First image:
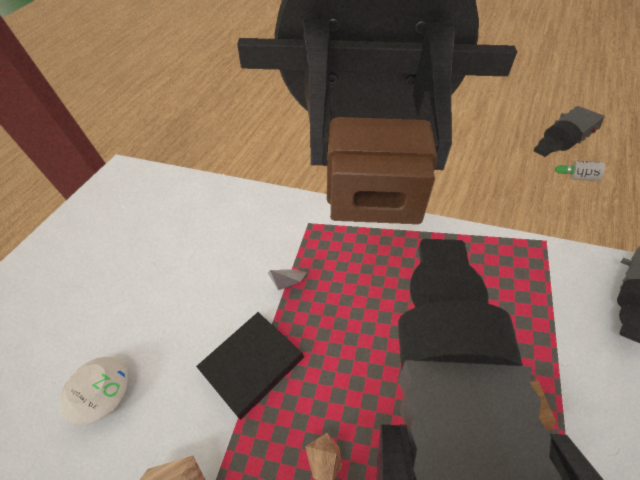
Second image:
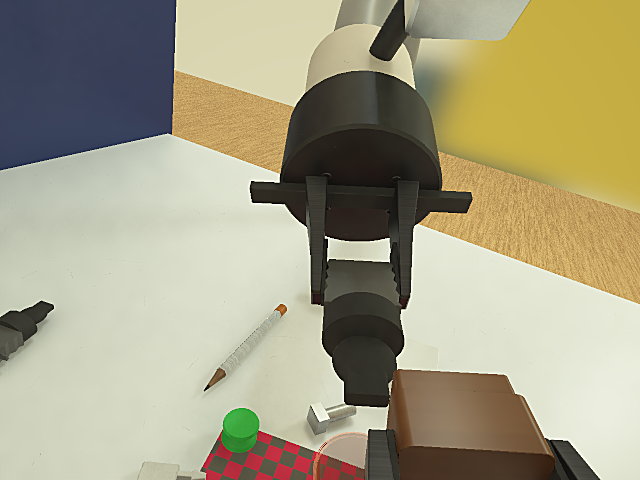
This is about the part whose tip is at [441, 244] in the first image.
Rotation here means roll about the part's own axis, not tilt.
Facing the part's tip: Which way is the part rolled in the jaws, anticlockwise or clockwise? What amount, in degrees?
0.0°
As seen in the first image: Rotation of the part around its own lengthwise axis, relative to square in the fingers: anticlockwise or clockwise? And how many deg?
0.0°
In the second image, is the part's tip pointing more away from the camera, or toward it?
toward
